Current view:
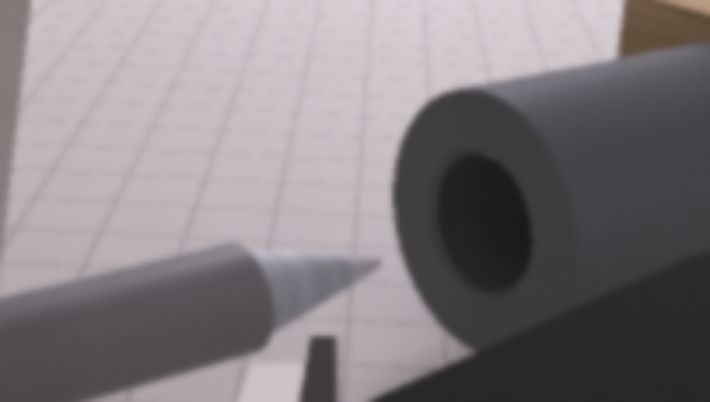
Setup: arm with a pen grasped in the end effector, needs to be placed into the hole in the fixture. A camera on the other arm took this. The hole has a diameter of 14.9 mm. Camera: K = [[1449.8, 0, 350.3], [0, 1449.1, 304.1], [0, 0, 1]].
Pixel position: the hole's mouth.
(478, 225)
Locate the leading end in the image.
(378, 262)
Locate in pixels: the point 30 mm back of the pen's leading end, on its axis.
(100, 335)
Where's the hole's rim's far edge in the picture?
(435, 236)
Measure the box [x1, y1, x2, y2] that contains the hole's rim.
[431, 155, 527, 295]
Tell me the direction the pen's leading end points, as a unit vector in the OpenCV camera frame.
[0.80, -0.22, 0.56]
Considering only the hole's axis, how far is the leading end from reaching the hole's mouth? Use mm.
15.6 mm
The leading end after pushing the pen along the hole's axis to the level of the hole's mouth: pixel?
(498, 230)
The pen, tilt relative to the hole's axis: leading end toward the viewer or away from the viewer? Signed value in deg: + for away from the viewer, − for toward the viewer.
0
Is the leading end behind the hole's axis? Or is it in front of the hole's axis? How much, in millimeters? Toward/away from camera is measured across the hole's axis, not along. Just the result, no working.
in front, 3.0 mm
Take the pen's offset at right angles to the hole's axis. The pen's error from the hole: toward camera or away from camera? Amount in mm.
Toward camera, 3.0 mm.
